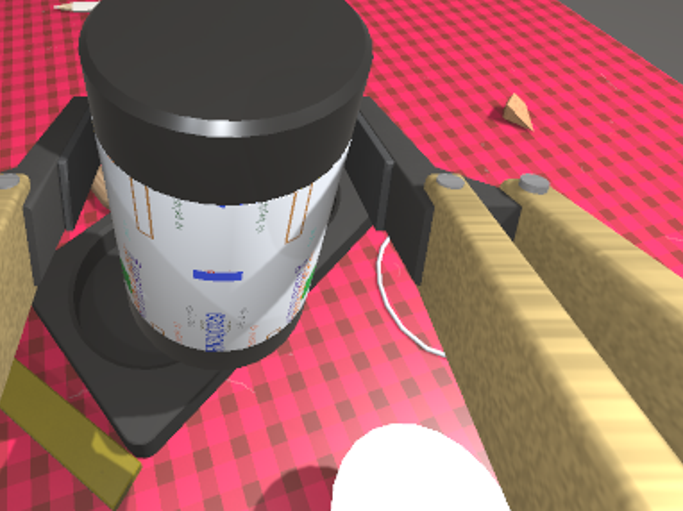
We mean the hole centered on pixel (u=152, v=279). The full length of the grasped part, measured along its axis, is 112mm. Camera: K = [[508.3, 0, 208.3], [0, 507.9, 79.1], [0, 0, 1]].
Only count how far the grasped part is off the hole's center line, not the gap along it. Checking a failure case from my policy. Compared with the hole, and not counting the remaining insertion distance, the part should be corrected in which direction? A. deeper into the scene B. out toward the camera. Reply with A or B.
A
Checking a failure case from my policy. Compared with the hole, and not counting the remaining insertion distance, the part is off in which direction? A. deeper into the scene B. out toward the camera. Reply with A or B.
B
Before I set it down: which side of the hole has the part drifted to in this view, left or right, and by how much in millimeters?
Right, 25.8 millimeters
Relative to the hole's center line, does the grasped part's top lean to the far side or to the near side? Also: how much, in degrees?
0°
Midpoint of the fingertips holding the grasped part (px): [221, 125]
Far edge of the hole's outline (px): [150, 213]
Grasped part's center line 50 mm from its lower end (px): [219, 192]
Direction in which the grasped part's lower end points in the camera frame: [-0.01, 0.76, 0.65]
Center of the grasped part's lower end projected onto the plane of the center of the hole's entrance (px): [215, 321]
